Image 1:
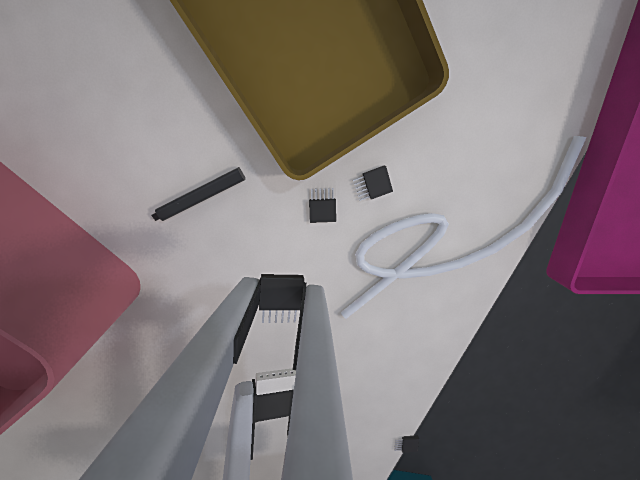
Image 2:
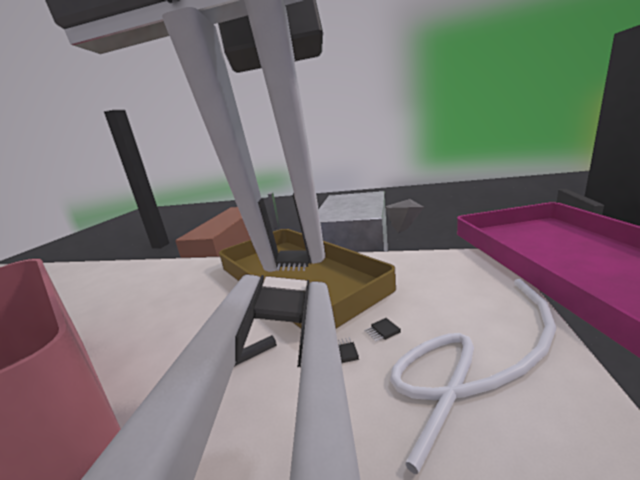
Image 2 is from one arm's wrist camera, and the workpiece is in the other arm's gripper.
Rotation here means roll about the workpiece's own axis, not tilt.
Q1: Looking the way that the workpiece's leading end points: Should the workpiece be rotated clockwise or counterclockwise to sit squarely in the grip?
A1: clockwise
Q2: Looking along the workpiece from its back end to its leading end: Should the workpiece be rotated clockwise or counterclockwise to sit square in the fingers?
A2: clockwise
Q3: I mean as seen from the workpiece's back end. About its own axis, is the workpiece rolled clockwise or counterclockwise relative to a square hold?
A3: counterclockwise
